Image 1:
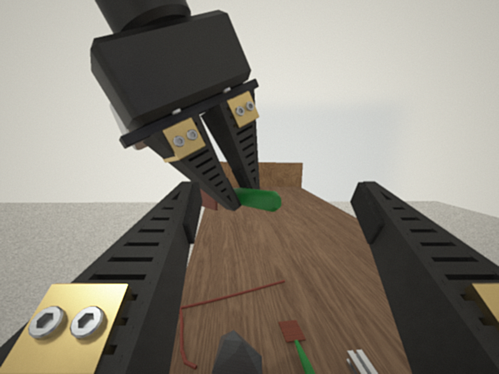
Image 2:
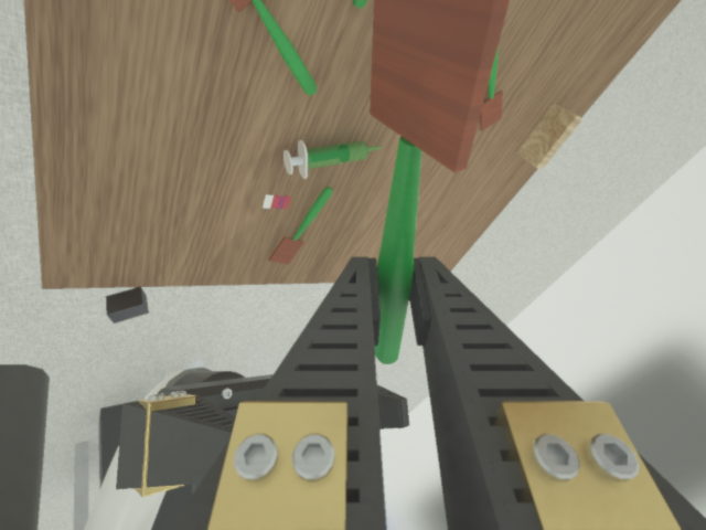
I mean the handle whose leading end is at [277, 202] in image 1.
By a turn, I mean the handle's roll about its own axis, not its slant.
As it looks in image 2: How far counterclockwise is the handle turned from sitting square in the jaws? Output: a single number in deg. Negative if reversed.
27
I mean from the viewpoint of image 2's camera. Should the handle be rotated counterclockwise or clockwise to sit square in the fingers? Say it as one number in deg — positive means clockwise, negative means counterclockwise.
27
